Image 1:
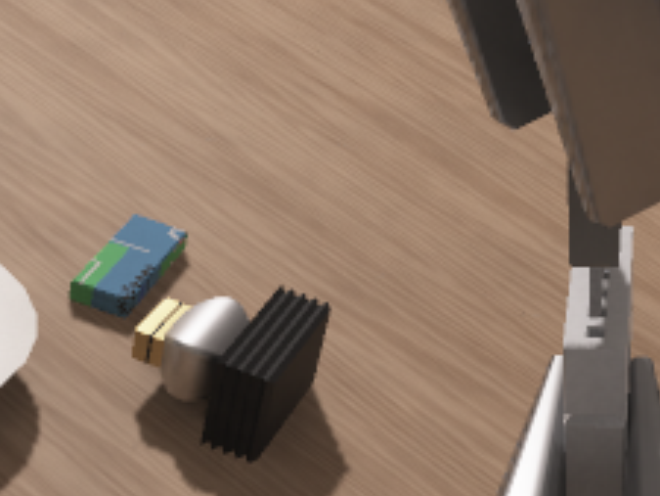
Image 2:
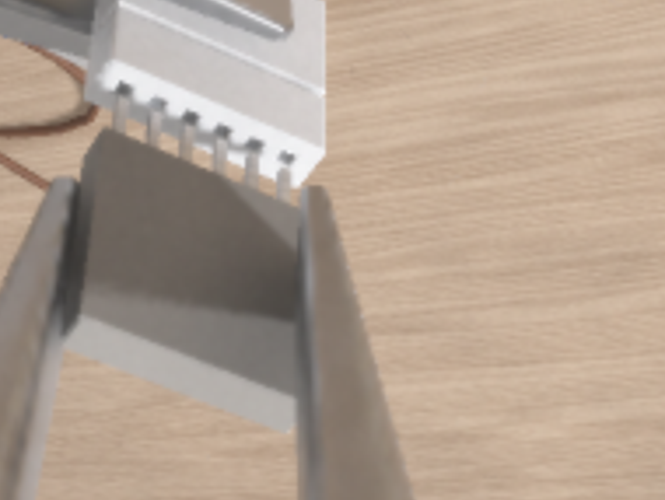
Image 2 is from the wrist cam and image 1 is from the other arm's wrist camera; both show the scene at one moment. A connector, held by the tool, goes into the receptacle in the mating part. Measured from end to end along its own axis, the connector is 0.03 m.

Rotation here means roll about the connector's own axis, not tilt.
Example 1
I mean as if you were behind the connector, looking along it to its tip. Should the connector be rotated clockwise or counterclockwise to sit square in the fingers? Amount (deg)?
Counterclockwise, 28°
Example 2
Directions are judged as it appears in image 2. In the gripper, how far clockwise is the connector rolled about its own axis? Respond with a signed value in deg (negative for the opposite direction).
28
